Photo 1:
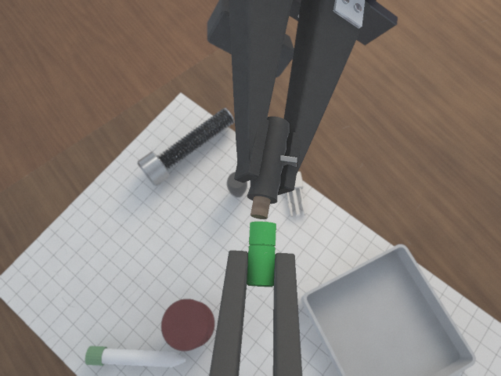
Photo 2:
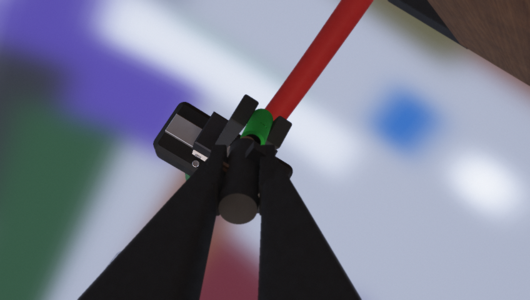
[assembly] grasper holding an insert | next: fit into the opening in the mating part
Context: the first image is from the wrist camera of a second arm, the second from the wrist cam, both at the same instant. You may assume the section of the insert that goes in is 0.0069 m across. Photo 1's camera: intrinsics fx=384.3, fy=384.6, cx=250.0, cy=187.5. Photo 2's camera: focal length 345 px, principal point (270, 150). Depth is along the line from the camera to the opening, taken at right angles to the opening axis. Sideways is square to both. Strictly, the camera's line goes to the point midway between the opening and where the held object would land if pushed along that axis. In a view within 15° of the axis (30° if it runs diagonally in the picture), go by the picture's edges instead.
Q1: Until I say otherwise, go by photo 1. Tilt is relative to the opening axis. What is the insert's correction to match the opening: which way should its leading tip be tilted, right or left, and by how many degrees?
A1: Right, 7.3 degrees
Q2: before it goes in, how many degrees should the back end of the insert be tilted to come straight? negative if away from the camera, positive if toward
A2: +4.9°
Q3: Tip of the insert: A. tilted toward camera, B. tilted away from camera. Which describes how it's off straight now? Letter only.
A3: A
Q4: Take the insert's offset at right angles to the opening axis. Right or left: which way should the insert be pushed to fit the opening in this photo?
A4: It should be pushed to the right.
